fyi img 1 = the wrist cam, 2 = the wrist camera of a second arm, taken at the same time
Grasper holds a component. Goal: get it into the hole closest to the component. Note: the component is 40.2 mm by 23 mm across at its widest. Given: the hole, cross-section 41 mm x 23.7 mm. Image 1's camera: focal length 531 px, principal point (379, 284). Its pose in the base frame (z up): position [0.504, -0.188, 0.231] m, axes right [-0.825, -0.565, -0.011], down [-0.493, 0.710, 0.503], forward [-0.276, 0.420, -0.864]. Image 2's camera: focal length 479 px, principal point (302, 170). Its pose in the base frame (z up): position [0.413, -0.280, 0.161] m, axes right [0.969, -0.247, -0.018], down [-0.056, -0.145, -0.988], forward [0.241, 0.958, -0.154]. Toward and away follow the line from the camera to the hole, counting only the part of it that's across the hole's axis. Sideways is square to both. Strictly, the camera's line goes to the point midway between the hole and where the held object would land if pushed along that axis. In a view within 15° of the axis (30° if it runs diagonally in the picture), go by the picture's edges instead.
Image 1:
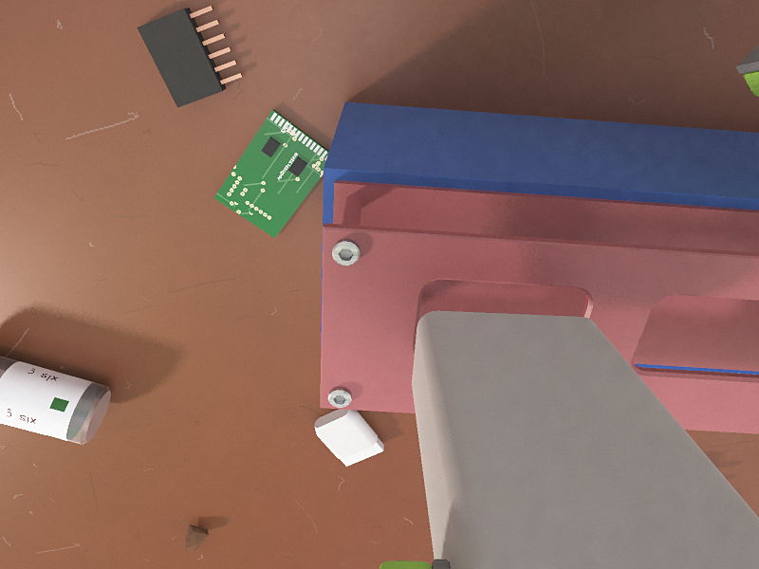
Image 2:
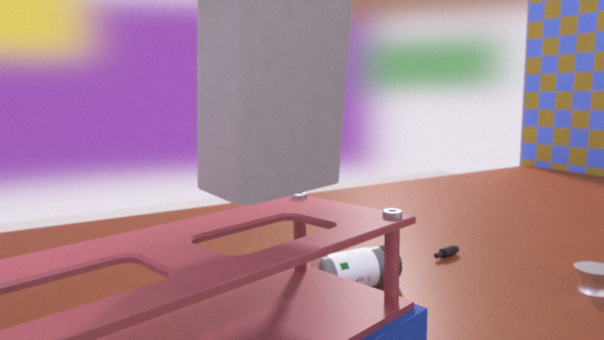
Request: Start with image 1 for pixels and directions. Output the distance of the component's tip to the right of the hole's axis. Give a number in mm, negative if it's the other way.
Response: -2
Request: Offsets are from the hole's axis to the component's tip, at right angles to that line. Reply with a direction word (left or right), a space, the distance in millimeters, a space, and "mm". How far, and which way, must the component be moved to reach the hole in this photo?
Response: right 2 mm
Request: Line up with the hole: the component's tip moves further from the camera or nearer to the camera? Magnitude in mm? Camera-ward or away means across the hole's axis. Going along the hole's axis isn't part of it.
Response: 2 mm further
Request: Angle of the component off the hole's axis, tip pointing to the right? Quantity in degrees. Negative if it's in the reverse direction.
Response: -4
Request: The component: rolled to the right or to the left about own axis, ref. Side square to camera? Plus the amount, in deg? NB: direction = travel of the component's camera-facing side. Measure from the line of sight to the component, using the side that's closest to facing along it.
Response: 28° right
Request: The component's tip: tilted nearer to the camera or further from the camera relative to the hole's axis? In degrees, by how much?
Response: 6° further
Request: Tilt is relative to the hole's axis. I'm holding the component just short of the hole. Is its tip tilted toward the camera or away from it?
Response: Away from the camera.
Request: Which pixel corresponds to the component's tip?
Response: (502, 359)
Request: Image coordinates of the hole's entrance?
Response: (500, 326)
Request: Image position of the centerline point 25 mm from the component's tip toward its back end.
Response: (533, 430)
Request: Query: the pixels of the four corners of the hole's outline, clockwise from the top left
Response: (424, 280), (594, 291), (569, 368), (414, 358)
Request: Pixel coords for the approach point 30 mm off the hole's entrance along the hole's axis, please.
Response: (528, 411)
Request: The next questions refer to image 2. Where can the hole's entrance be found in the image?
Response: (265, 231)
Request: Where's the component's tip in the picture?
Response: (271, 183)
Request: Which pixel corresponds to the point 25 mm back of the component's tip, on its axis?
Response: (274, 99)
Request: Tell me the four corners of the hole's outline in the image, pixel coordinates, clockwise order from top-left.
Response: (184, 238), (288, 212), (340, 224), (234, 256)
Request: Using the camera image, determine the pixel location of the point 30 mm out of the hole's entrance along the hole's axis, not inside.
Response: (262, 131)
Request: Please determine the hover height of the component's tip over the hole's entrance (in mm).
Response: 14
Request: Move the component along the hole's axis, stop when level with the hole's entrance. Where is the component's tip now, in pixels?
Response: (272, 229)
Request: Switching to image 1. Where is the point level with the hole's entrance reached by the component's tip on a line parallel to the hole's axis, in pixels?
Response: (491, 323)
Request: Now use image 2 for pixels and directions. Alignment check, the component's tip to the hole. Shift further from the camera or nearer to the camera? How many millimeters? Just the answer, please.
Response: 1 mm nearer
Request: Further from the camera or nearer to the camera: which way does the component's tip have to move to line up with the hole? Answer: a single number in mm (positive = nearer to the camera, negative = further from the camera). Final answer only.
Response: 1
